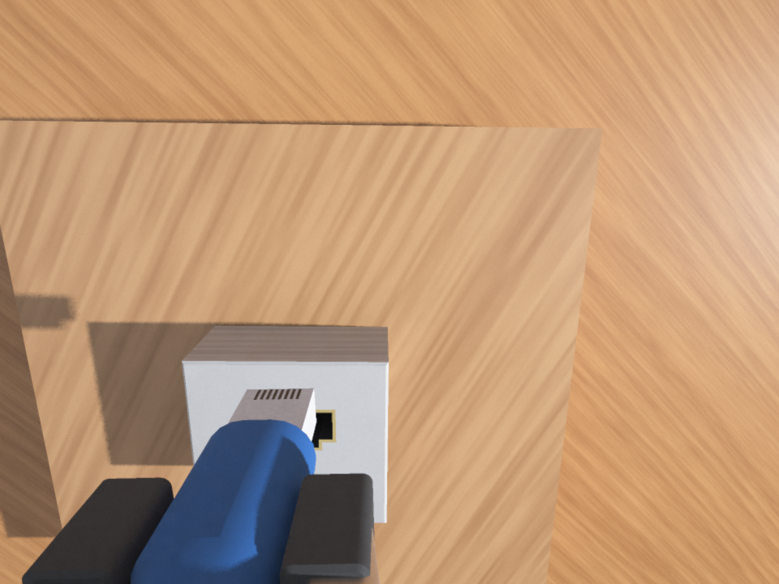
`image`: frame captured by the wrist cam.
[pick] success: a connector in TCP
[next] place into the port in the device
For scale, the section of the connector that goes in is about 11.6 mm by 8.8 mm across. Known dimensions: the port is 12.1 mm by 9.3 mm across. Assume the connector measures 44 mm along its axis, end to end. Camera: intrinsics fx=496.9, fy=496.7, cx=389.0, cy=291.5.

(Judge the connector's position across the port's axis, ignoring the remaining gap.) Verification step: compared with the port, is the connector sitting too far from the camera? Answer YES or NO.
NO

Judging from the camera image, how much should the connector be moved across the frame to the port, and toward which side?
5.9 mm toward the right

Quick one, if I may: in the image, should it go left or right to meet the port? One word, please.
right
